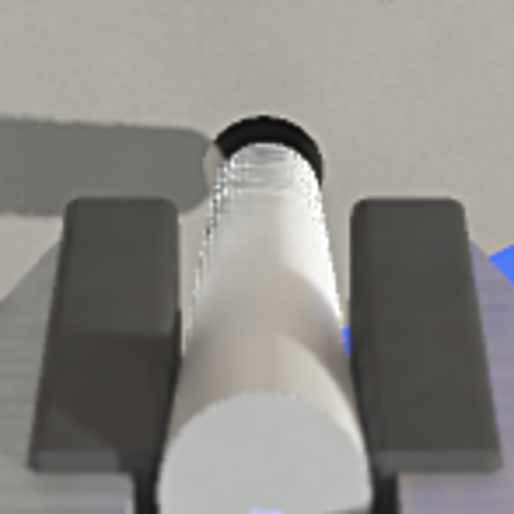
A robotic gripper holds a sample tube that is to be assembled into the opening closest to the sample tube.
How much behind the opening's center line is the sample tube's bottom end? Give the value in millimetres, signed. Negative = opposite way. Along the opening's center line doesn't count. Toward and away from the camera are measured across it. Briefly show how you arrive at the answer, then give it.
Tip at [265, 194], opening at [263, 170]
Gap along the axis ≈ 7.9 mm
Pushed straight in, it lands at [265, 149]
Its miss has a component of 21.0 px toward the viewer
Scale that way ≈ 11.13 px/mm
Offset = 21.0 / 11.13 = 1.9 mm
Answer: -1.9
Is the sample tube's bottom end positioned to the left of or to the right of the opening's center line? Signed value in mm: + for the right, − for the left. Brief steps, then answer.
Tip at [265, 194], opening at [263, 170]
Gap along the axis ≈ 7.9 mm
Pushed straight in, it lands at [265, 149]
Its miss has a component of 2.0 px to the right
Scale that way ≈ 12.37 px/mm
Offset = 2.0 / 12.37 = 0.2 mm
Answer: 0.2
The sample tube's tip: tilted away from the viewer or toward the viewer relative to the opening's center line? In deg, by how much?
20 deg away
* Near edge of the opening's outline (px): [263, 115]
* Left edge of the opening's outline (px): [203, 170]
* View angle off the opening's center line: 26 deg
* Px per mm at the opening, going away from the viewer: 11.1
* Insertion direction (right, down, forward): [0.00, -0.52, 0.86]
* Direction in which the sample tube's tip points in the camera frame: [0.00, -0.19, 0.98]
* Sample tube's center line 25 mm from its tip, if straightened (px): [265, 359]
